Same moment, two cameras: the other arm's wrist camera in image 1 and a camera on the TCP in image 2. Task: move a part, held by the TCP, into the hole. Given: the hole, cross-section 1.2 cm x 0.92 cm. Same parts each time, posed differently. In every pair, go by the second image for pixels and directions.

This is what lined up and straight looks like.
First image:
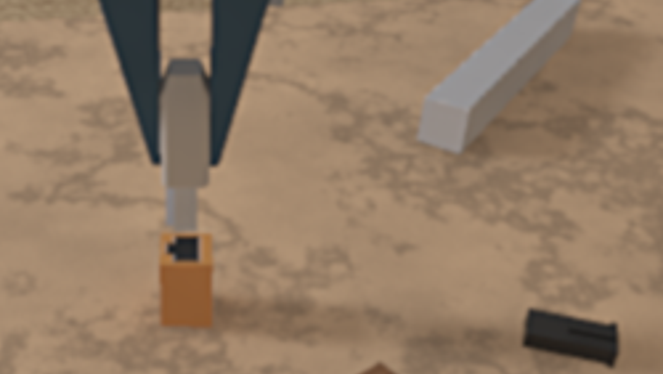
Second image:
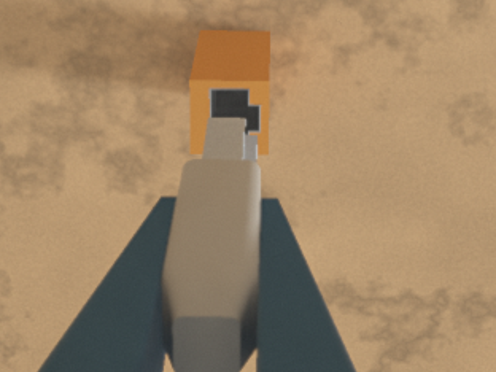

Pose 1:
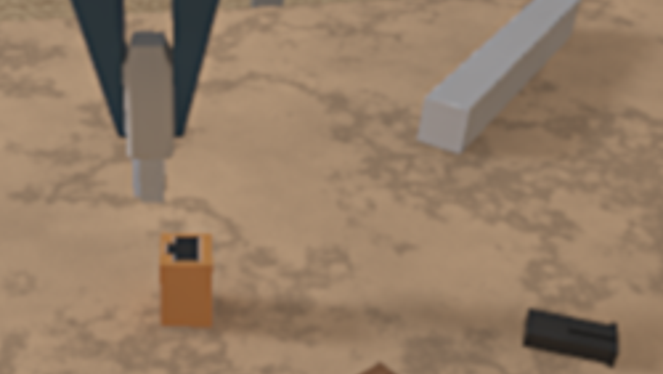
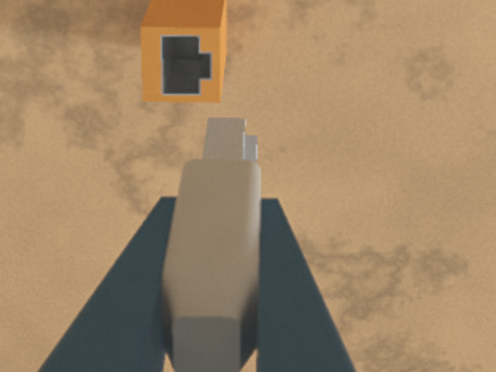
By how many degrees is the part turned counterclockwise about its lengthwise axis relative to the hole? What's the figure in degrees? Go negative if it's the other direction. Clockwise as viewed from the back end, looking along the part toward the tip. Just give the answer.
0.0
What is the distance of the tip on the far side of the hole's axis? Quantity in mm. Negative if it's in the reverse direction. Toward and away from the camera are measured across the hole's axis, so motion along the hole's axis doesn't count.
7.7
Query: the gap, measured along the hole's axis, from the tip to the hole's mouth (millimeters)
13.1 mm

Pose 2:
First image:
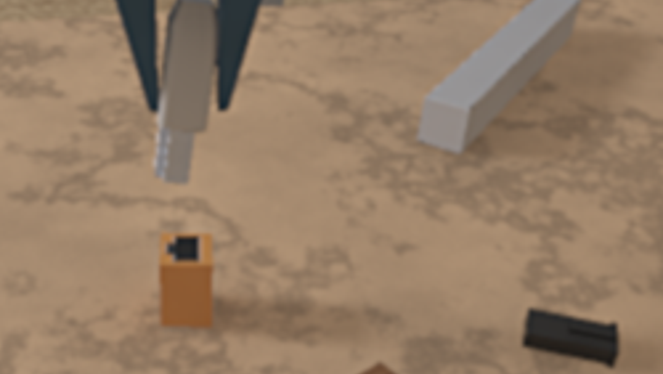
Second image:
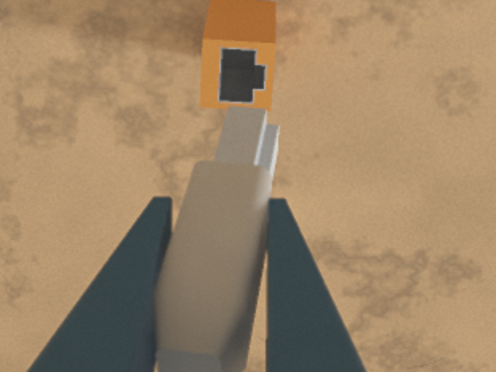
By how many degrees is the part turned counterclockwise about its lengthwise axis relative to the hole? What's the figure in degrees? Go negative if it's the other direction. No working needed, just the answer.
2.8
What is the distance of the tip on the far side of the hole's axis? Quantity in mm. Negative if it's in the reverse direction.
-2.3
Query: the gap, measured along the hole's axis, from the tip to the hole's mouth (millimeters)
25.9 mm

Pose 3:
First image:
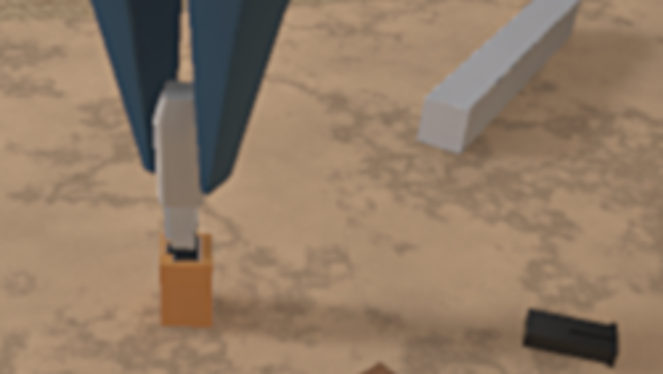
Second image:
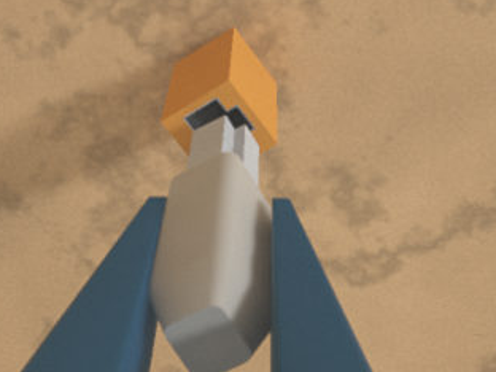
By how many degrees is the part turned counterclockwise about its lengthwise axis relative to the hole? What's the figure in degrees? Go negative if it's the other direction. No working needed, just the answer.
-5.5
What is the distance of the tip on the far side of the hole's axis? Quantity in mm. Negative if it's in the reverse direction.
1.0
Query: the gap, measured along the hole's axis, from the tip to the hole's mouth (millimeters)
3.1 mm

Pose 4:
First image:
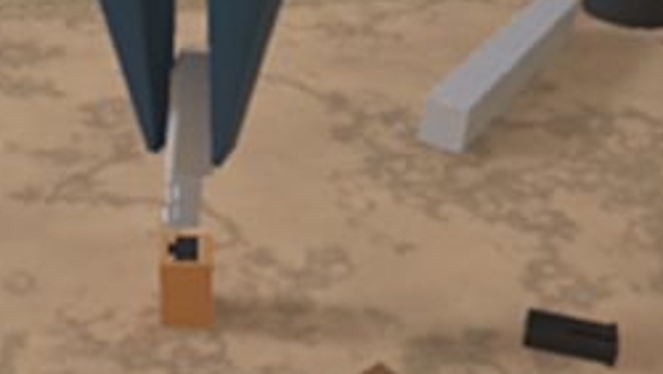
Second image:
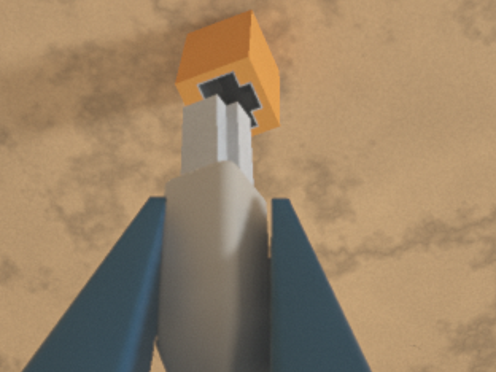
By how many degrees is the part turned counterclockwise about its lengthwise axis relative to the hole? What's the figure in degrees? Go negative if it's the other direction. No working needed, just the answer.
3.7
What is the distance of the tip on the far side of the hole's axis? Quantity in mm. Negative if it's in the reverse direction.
-3.5
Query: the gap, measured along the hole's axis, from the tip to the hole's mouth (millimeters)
11.8 mm
